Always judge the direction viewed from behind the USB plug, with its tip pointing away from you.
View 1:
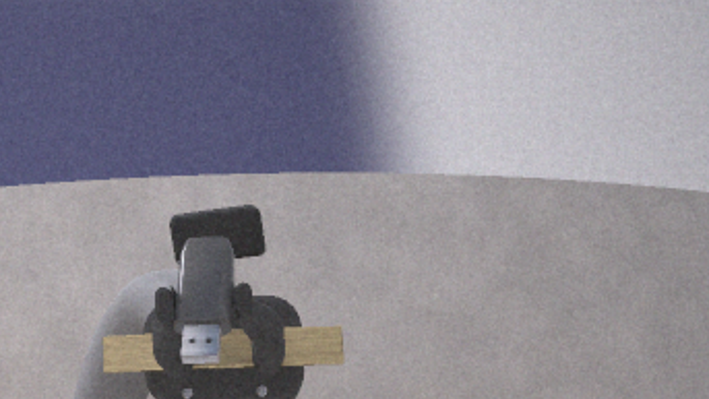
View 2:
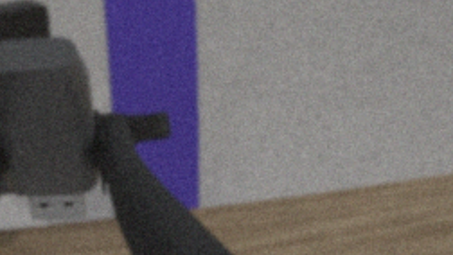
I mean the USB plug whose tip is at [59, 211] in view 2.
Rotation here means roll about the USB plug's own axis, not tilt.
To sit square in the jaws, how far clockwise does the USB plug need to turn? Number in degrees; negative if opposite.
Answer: -4
